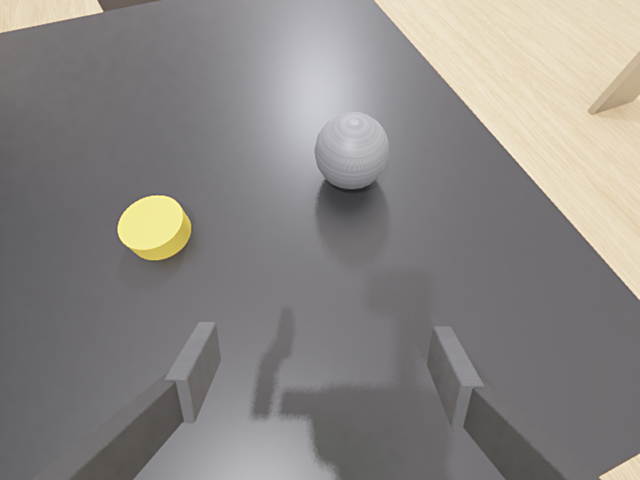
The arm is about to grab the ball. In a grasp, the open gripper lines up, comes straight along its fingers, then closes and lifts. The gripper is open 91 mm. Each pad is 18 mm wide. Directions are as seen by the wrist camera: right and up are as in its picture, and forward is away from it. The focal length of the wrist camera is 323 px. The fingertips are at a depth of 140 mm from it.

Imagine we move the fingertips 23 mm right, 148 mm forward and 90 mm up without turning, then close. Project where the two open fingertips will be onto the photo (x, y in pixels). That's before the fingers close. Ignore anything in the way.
[296, 188] and [399, 190]

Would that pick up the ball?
No.

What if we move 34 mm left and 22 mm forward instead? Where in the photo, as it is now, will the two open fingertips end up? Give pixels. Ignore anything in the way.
[165, 328] and [345, 331]

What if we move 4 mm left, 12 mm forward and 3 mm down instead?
[217, 339] and [411, 343]

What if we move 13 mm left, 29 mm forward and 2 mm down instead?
[211, 328] and [384, 331]

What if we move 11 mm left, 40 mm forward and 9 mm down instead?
[221, 335] and [384, 338]

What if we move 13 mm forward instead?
[227, 333] and [419, 337]

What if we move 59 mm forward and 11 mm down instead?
[249, 329] and [396, 332]

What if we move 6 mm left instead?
[205, 342] and [415, 346]

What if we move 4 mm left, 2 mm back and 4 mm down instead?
[208, 352] and [421, 356]
